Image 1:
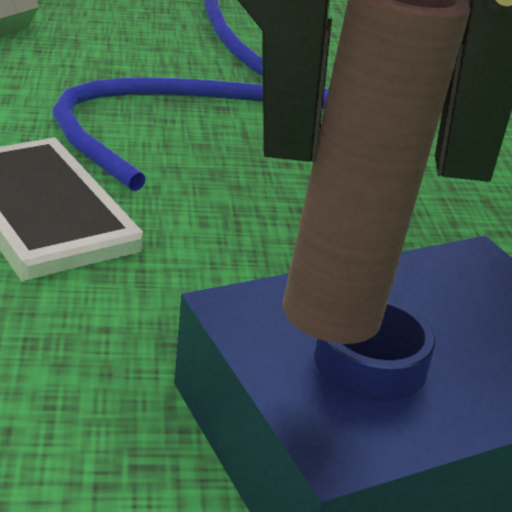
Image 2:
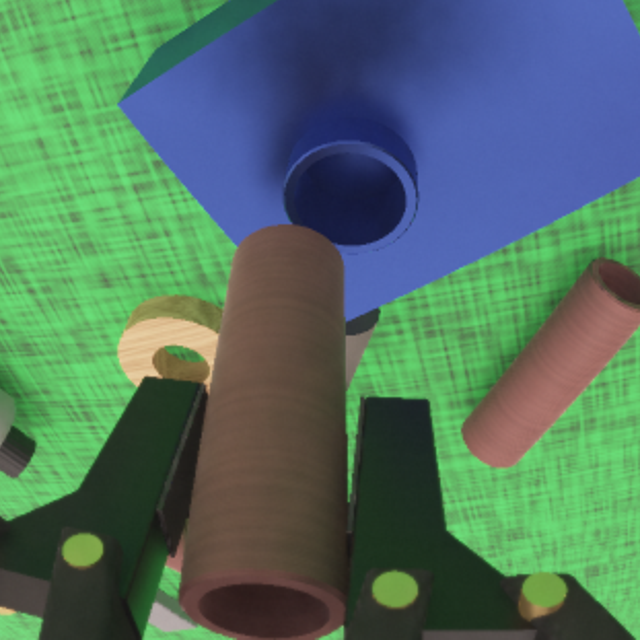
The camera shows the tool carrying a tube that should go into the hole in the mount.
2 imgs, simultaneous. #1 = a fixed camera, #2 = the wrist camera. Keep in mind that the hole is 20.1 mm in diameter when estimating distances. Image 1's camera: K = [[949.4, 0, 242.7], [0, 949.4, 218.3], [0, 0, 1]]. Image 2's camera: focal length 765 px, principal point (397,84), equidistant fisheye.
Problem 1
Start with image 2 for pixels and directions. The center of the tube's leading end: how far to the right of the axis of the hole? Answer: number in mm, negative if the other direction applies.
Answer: -9.3

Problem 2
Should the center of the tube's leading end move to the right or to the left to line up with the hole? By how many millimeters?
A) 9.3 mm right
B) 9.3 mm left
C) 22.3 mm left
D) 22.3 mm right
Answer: A

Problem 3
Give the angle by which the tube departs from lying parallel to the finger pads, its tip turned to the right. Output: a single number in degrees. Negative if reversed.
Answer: -6

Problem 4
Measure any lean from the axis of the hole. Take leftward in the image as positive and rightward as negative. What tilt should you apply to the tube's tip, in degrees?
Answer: -3°

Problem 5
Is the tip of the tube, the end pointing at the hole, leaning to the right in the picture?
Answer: No

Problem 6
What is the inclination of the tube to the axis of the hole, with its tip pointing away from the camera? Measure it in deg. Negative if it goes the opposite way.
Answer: 1

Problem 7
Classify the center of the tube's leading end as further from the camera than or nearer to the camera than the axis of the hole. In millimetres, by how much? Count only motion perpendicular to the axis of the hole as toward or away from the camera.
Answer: 10.3 mm further

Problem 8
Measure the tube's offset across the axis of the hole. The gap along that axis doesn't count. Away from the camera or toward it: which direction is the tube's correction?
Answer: Toward the camera.
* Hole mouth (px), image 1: (377,329)
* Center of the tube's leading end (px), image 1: (331,311)
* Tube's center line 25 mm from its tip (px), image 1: (358,203)
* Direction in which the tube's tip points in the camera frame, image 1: [-0.15, 0.85, 0.50]
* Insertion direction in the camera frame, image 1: [-0.10, 0.85, 0.51]
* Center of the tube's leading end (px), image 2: (288,270)
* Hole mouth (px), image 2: (350,201)
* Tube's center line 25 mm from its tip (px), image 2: (279,372)
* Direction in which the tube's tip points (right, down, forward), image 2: [-0.06, -0.41, 0.91]
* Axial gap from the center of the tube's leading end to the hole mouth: 9.0 mm
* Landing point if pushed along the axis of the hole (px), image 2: (293,239)
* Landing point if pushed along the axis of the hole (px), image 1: (325,347)
